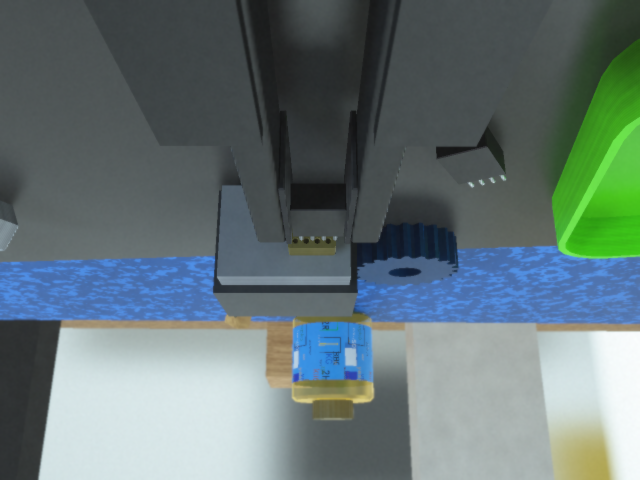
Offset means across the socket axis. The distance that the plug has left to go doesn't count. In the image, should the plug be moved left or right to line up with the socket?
Left
